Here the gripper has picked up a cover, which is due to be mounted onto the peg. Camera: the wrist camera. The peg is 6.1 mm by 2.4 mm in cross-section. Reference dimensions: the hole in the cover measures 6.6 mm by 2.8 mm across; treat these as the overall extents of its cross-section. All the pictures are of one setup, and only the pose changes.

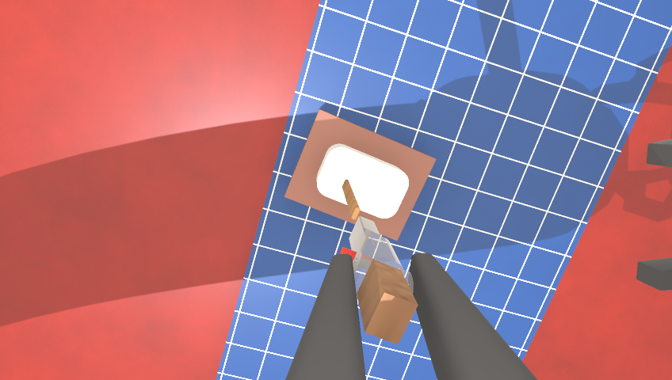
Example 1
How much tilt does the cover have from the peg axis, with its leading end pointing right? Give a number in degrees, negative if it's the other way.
0
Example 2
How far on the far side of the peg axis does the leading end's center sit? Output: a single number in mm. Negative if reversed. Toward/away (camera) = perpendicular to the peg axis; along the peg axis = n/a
0.1
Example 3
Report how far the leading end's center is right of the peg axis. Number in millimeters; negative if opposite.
-0.1
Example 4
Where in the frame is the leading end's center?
(361, 230)
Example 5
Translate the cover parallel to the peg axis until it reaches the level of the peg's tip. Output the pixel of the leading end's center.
(355, 214)

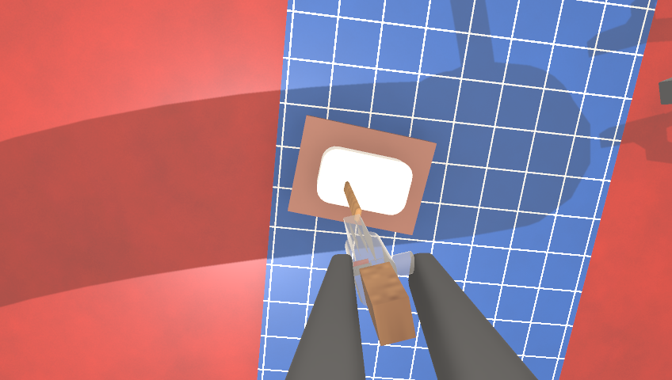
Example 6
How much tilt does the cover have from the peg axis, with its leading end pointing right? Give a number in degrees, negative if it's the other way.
-2
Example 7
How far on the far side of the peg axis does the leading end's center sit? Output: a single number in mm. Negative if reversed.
0.6
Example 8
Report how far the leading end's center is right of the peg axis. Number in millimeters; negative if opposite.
-3.2
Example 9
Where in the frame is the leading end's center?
(353, 227)
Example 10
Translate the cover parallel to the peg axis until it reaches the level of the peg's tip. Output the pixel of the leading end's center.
(351, 219)

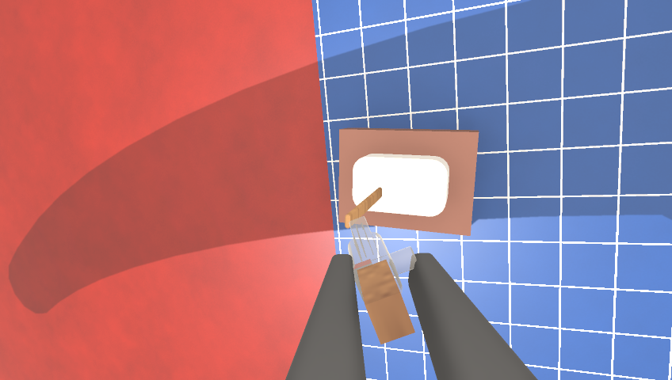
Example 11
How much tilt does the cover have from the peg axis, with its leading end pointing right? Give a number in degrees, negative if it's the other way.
-22
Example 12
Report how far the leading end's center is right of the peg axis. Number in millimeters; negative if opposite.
8.8
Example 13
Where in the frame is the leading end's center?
(360, 230)
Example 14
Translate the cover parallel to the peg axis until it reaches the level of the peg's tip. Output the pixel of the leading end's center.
(367, 222)
